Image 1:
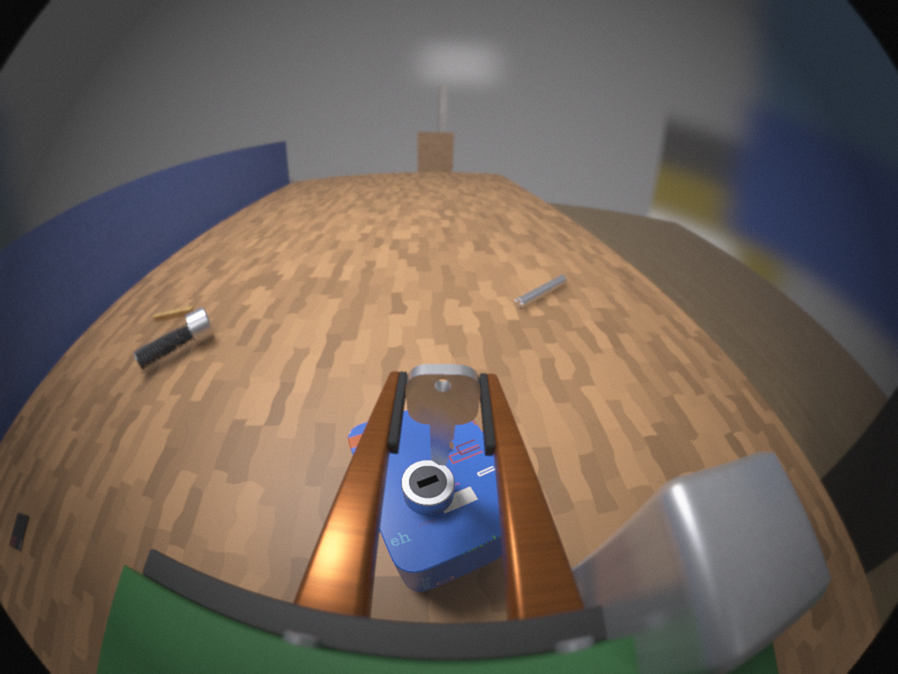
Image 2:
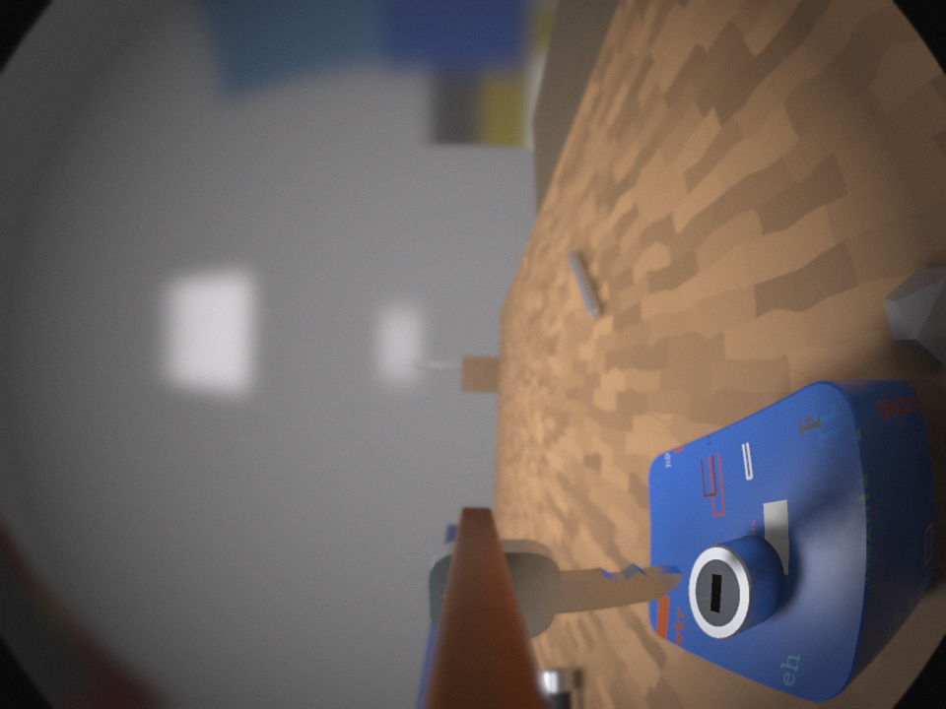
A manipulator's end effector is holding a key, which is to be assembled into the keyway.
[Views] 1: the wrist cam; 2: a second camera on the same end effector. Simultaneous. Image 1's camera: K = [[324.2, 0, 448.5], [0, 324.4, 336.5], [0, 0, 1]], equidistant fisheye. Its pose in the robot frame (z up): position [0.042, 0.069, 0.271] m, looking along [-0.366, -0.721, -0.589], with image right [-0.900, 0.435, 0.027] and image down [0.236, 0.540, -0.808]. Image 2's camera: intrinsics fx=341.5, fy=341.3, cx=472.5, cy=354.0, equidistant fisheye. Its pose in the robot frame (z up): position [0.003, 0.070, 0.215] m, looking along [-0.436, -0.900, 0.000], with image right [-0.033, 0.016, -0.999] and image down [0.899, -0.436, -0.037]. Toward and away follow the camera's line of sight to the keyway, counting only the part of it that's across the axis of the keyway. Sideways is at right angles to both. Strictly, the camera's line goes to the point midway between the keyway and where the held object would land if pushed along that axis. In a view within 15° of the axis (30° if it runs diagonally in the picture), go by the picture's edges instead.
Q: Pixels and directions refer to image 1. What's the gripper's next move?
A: Twist the key 26° counterclockwise, as seen from its back end. Move the key 4.9 mm left and 2.7 mm toward the camera. Then guide it straight in.
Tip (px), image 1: (442, 462)
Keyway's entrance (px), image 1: (427, 481)
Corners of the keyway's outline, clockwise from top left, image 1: (416, 481), (435, 474), (439, 481), (419, 488)
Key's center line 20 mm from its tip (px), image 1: (442, 423)
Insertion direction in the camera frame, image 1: [-0.03, 0.81, 0.59]
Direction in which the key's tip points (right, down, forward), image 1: [-0.02, 0.82, 0.57]
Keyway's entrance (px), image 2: (716, 593)
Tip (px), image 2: (677, 574)
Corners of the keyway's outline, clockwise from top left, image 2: (712, 573), (722, 575), (719, 613), (710, 610)
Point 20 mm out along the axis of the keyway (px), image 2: (617, 619)
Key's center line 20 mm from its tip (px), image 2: (564, 592)
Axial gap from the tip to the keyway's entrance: 8.6 mm
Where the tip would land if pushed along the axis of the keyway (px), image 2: (715, 564)
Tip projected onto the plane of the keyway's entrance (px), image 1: (442, 474)
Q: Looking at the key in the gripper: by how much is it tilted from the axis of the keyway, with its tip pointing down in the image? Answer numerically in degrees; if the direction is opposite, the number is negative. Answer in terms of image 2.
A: 1
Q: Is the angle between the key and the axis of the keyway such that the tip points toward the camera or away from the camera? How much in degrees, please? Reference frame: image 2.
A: 1° toward
